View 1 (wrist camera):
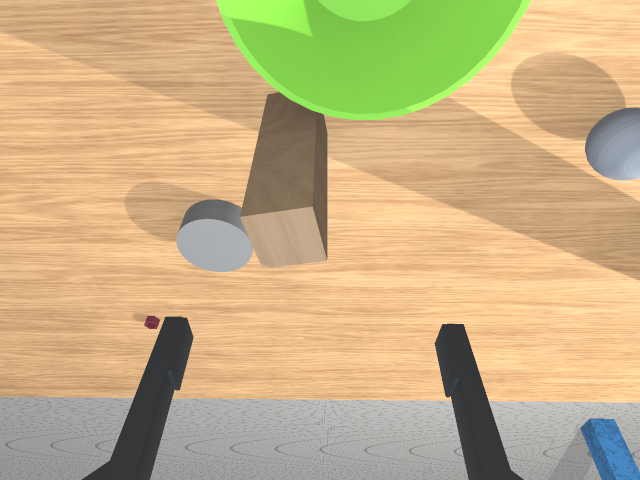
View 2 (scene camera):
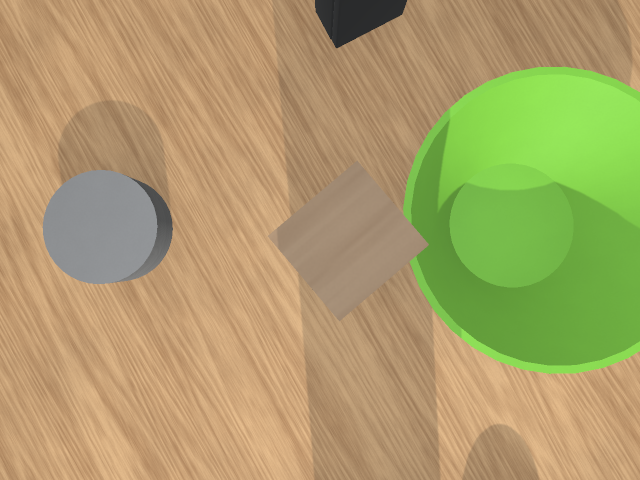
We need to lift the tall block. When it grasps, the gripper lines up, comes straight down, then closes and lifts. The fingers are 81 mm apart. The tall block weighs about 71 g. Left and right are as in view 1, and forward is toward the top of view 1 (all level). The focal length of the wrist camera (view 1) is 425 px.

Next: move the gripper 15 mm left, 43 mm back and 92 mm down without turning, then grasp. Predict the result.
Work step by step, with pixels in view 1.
Open fingertips: [219, 230] and [365, 234]
Their height above the table: 77 mm
Way in: clear.
Between the pads: nothing. They close 5 mm to the side of it.
Answer: The fingers miss it, and close on air.

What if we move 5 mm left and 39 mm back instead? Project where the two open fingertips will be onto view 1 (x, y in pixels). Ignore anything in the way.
[200, 383] and [407, 389]

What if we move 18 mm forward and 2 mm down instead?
[179, 286] and [448, 293]

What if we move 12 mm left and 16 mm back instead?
[166, 353] and [395, 358]

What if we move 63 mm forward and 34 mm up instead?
[63, 284] and [548, 296]

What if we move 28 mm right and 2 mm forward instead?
[277, 325] and [526, 331]

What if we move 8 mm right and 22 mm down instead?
[225, 275] and [447, 281]

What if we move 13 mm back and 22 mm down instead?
[211, 297] and [420, 303]
